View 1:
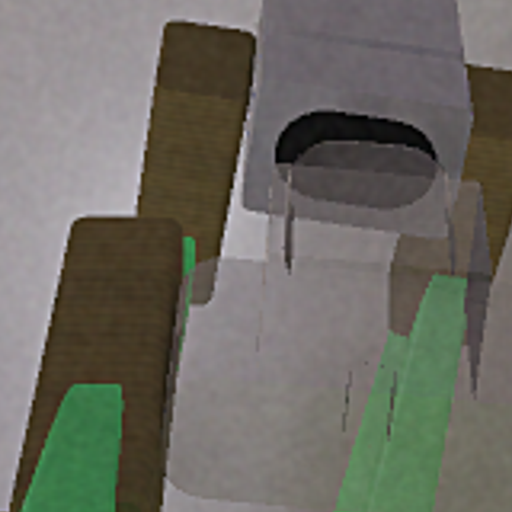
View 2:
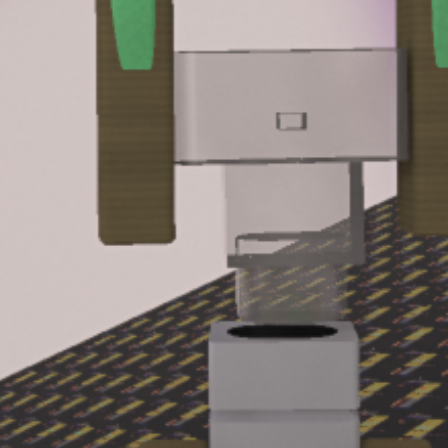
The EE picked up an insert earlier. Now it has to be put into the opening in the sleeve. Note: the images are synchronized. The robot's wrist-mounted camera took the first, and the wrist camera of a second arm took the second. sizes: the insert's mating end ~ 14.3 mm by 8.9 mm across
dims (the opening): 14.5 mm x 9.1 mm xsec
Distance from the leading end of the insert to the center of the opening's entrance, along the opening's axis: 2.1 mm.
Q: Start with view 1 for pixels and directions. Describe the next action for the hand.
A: Turn the insert 4 degrees clockwise, as seen from its tail end. Shift the insert 1.0 mm to the left and 1.2 mm toward the viewer. Then guide it straight in.
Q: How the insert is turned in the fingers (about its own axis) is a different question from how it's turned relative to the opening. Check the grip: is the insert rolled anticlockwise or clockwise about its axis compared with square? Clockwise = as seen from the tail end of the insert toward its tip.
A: Clockwise
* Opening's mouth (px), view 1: (355, 160)
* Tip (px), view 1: (368, 185)
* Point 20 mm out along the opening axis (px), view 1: (359, 298)
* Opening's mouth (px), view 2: (282, 331)
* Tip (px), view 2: (292, 316)
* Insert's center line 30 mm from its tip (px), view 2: (288, 84)
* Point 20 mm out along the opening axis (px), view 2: (280, 177)
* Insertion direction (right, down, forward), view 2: [0.01, 1.00, 0.01]
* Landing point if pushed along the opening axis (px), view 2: (292, 332)
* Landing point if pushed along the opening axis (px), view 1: (368, 172)
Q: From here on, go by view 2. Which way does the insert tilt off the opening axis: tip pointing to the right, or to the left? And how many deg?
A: 0 degrees
